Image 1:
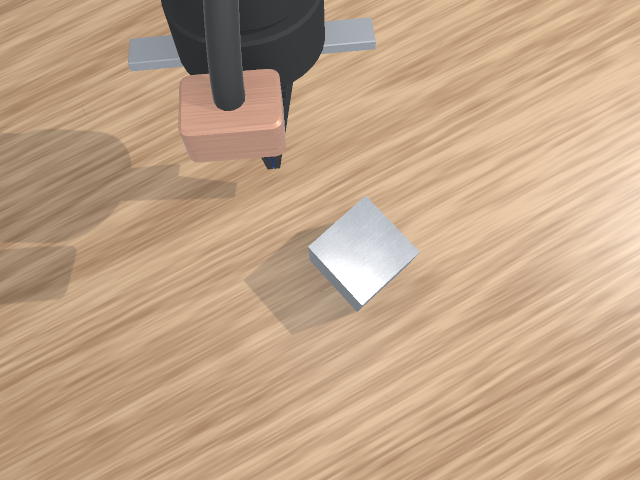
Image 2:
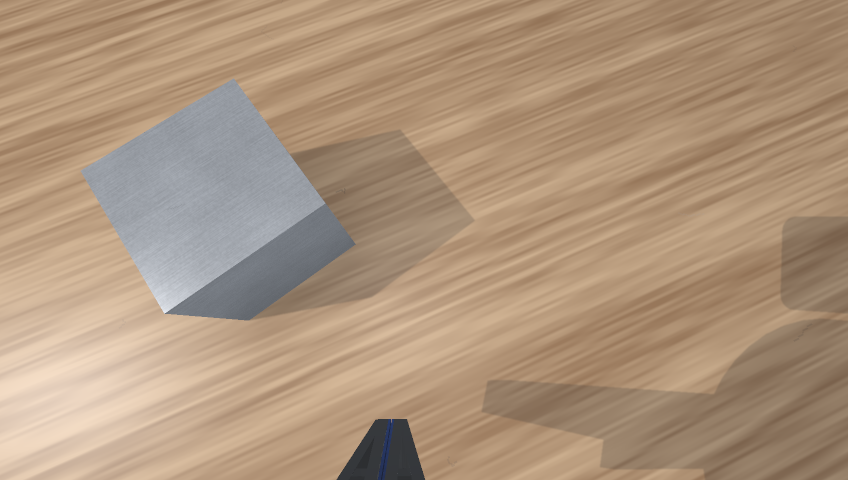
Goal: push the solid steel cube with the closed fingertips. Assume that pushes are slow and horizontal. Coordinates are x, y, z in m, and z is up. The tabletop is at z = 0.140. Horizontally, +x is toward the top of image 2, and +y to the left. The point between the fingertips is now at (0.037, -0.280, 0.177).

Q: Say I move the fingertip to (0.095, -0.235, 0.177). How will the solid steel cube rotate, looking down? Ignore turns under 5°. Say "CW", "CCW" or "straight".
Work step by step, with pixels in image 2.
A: The push goes from (391, 438) to (249, 233).
In image 2, it goes mostly up.
The center of mass is at (242, 214). Projected to the push's height, it's at (225, 202).
The push's line passes through the center of mass.
Pushing up, through the center of mass, slides it with almost no turn.
Answer: straight
